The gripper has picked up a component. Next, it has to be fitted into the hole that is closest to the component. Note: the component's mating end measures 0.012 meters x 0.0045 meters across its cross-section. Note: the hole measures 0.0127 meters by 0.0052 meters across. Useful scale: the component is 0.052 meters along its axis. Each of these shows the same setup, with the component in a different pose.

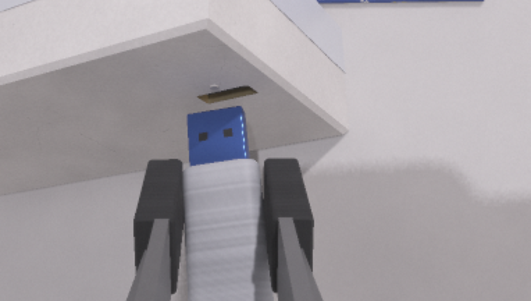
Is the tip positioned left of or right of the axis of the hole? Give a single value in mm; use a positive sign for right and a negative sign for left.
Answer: -2.4

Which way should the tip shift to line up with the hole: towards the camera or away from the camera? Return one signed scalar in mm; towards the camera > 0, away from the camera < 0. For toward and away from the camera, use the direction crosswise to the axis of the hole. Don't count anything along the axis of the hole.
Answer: 0.5

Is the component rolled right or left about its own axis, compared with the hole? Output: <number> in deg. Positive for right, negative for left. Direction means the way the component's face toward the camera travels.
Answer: 17

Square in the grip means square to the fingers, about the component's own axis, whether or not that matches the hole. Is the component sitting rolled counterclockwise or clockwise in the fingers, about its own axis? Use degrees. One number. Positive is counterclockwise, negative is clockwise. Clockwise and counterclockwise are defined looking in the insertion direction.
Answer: 13
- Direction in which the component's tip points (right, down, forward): [-0.08, -0.89, 0.46]

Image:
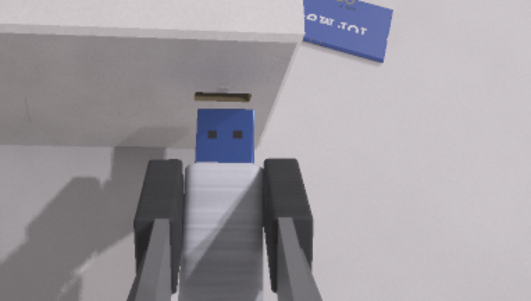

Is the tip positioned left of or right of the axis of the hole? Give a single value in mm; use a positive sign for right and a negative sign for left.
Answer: 0.8

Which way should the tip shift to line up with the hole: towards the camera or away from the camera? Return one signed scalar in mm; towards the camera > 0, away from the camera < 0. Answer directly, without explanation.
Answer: -5.8

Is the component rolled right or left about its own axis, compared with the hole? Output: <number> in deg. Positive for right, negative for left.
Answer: -8

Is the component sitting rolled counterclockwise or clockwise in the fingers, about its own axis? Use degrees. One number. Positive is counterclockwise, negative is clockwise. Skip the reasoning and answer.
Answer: 3
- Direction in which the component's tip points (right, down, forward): [0.03, -0.91, 0.42]

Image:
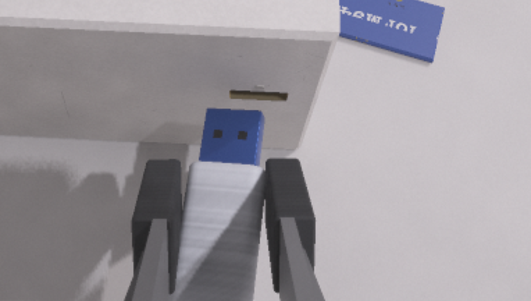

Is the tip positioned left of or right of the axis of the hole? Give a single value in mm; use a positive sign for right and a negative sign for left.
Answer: -4.7

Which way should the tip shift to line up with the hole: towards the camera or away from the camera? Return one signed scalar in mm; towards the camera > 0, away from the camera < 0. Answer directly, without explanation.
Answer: -2.7

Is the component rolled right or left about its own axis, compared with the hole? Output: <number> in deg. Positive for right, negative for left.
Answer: -13

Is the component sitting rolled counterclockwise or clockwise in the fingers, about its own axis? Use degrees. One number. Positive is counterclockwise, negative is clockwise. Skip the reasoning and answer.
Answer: 13
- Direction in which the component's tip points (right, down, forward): [0.13, -0.91, 0.40]

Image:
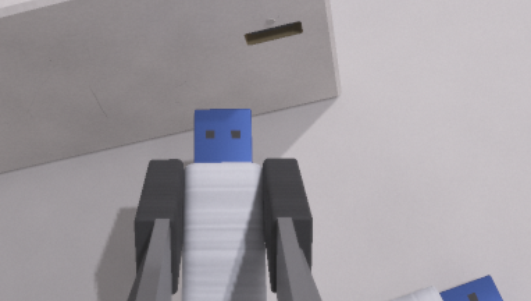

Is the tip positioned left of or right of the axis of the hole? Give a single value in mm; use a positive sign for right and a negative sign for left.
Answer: -14.1

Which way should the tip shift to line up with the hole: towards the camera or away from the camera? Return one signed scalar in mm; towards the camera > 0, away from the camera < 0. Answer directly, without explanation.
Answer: 3.1

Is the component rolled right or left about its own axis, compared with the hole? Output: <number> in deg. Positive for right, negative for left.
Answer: 11

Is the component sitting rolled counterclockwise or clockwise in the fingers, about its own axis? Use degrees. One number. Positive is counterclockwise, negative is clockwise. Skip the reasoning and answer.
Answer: 0
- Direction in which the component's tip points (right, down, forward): [-0.01, -0.91, 0.42]

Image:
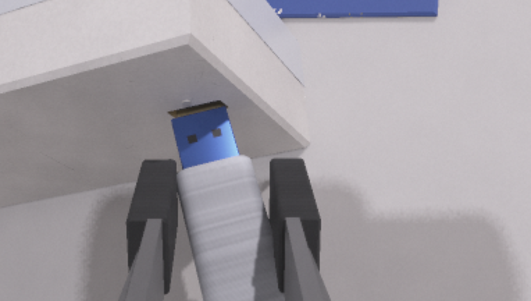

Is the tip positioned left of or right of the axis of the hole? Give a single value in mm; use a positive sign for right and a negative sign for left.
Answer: 0.1

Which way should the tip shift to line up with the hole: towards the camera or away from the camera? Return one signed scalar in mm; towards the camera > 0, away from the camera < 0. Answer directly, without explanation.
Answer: 0.3

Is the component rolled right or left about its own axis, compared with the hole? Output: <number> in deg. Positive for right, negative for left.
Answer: 24

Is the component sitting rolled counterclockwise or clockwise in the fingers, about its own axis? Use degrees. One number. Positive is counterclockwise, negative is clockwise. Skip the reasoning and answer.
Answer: 1
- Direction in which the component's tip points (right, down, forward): [-0.26, -0.84, 0.48]

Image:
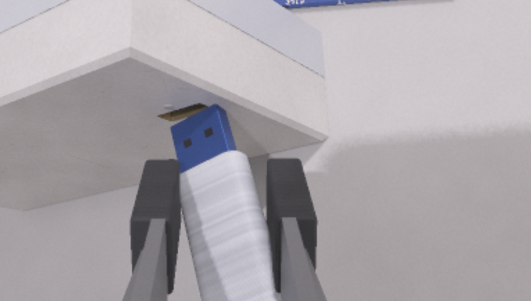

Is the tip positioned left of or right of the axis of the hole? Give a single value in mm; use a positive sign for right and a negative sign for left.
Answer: 2.7

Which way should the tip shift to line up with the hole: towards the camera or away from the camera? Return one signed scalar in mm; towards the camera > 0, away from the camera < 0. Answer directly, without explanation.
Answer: -1.6

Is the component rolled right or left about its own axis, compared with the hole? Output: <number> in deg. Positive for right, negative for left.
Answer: 10

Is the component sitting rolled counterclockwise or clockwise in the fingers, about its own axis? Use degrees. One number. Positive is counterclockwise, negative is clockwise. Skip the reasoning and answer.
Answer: 29
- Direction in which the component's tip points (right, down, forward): [-0.24, -0.80, 0.55]
